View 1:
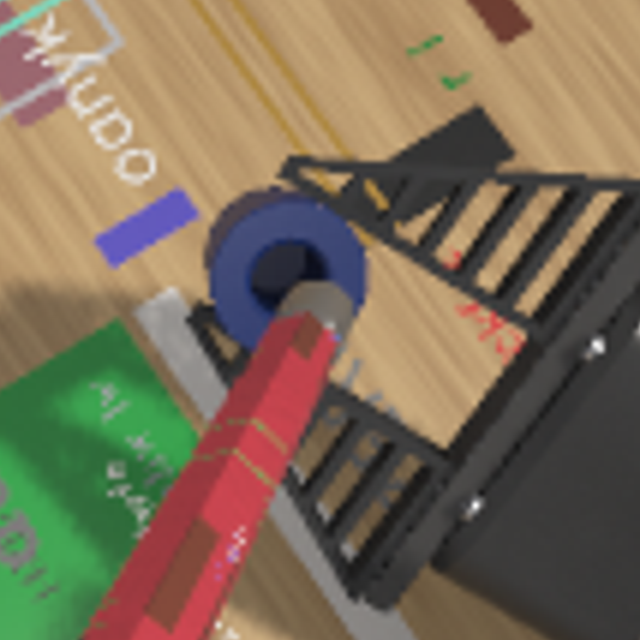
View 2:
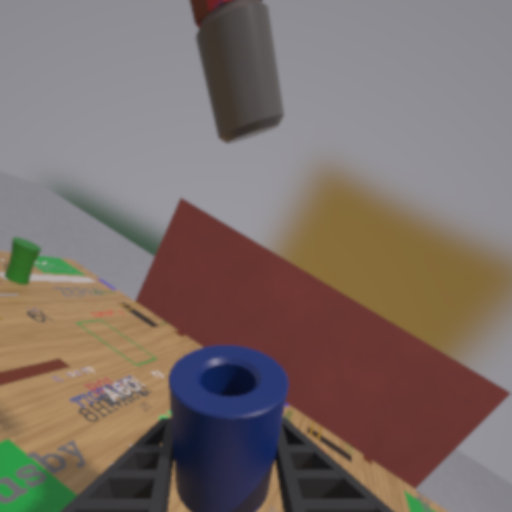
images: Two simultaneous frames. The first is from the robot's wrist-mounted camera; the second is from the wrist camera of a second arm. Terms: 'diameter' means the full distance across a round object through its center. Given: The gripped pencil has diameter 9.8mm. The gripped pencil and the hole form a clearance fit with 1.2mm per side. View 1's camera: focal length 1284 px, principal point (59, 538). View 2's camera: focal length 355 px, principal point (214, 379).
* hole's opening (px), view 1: (288, 281)
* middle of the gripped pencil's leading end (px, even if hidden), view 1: (319, 312)
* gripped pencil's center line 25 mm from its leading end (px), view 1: (282, 382)
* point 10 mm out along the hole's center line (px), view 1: (294, 290)
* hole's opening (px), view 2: (228, 375)
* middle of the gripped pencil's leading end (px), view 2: (252, 134)
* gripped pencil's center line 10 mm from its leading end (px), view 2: (235, 47)
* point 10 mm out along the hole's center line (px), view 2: (230, 336)
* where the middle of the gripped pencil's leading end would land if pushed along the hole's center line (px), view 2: (234, 373)
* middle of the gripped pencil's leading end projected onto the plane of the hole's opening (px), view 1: (289, 272)
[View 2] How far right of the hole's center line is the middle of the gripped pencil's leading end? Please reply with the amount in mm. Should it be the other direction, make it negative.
1.4
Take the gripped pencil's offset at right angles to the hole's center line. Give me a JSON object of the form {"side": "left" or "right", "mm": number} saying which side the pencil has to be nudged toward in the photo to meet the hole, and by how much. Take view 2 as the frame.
{"side": "left", "mm": 1.4}
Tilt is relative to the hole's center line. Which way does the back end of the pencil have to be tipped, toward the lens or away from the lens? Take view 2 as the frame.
Toward the lens
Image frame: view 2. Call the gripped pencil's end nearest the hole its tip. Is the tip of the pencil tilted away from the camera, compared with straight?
No
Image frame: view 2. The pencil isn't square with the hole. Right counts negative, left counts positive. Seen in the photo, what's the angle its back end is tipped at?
18°
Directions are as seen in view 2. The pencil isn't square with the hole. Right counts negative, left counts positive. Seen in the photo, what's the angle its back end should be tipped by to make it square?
-18°
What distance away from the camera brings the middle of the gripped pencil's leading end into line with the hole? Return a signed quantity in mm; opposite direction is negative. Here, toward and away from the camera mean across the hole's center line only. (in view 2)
-0.9
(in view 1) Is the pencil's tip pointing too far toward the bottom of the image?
No
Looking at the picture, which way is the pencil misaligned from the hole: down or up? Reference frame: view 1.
Up
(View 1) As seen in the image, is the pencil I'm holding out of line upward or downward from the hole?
upward
